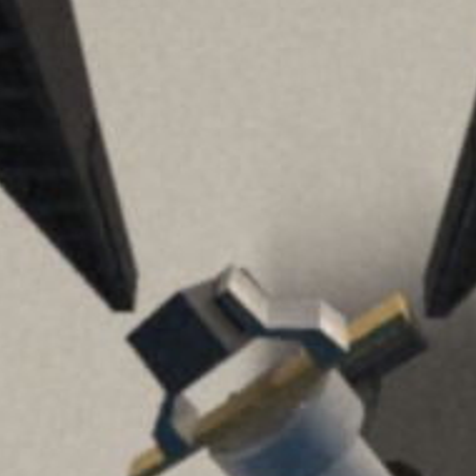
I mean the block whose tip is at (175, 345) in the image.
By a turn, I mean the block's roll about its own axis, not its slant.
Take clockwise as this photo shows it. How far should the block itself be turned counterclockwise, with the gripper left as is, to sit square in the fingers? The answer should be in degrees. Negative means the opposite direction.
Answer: -6
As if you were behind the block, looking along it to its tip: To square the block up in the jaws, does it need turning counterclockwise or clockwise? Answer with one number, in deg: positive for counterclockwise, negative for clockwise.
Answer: 6
